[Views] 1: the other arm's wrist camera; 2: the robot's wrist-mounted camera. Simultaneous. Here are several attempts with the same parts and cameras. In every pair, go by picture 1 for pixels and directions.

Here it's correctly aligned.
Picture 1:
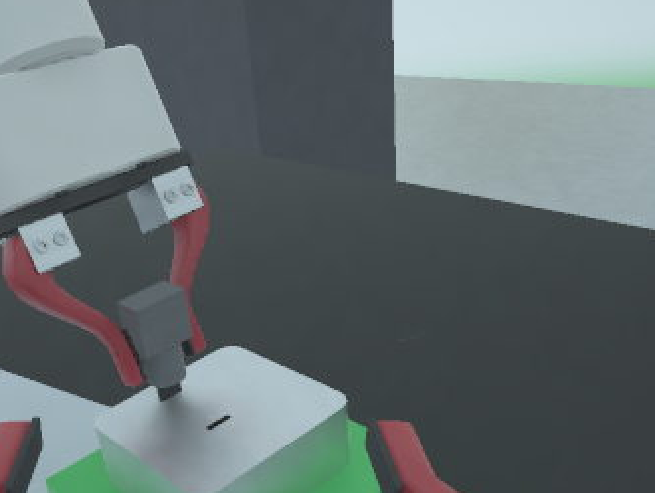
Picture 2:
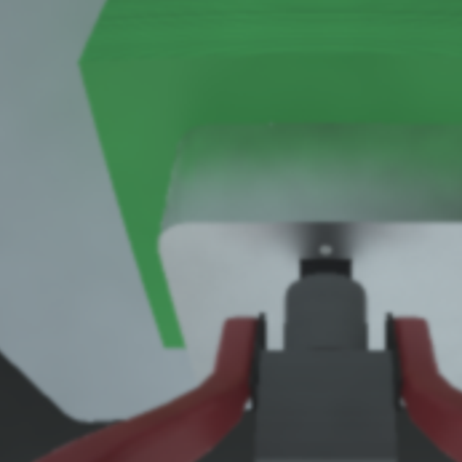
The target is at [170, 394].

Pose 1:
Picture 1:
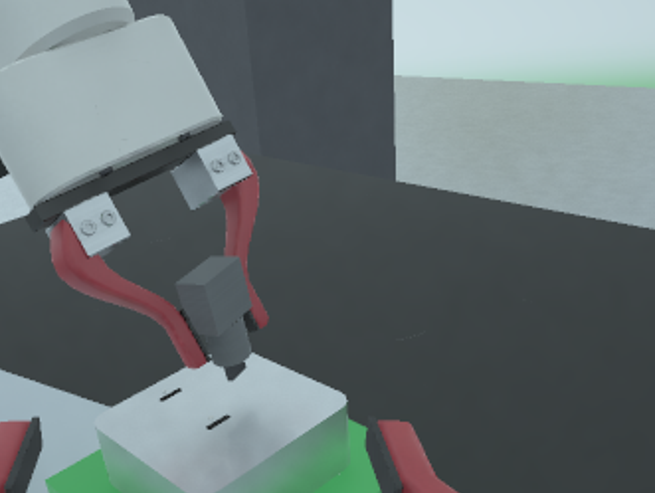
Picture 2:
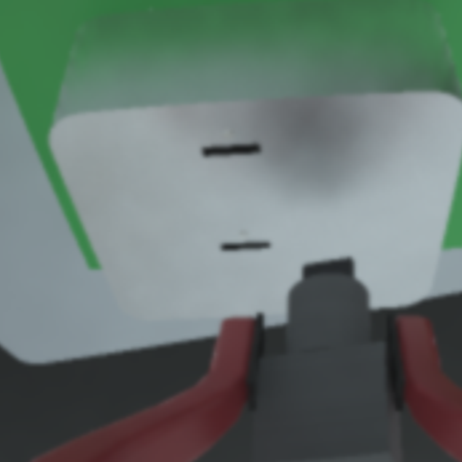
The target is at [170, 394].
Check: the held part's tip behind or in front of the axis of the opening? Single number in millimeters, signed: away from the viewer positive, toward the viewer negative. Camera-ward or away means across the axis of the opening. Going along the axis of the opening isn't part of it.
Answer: -9.8

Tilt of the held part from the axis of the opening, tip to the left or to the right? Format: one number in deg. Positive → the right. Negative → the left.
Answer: 6.3

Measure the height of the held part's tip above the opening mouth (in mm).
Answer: 10.0 mm

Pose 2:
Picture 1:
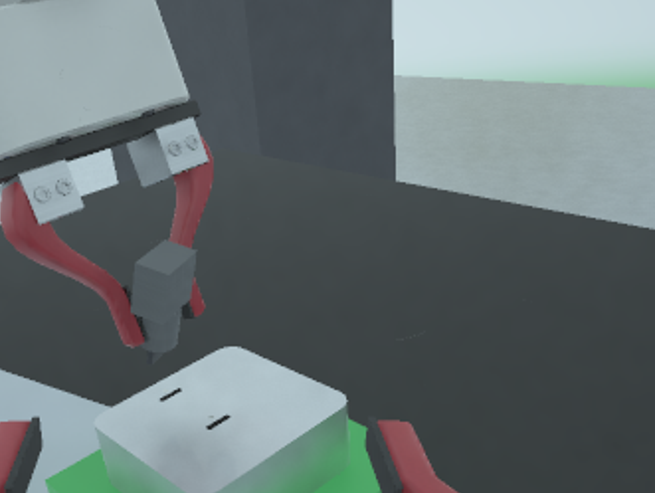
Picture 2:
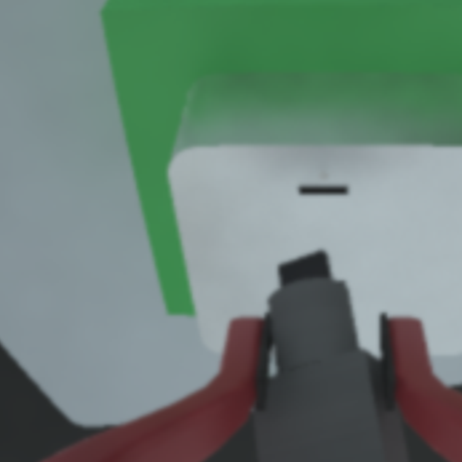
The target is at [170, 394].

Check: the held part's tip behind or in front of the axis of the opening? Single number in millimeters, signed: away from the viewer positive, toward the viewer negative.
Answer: -2.7

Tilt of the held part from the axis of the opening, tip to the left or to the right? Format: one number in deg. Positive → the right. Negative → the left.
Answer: -15.0

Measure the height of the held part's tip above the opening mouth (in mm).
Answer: 19.2 mm

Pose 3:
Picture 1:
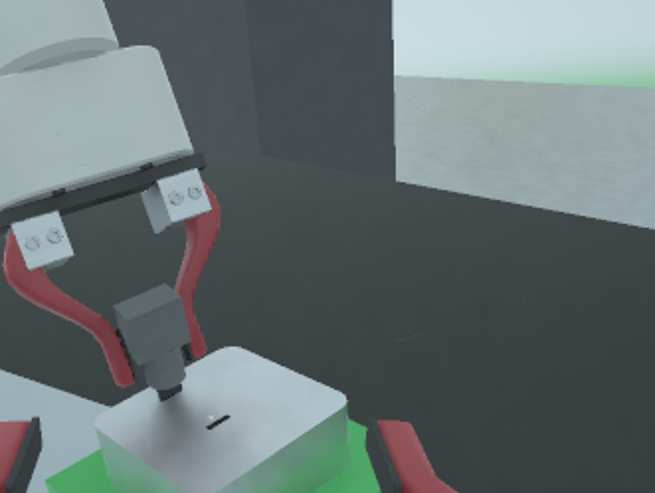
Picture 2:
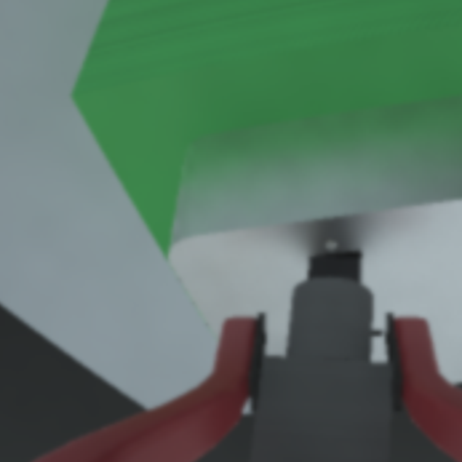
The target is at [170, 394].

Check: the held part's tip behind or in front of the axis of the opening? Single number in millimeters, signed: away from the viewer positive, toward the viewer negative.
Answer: -0.1

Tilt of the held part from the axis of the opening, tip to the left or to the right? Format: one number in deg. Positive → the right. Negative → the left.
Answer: 2.4

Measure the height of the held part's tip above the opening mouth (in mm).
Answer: 0.6 mm
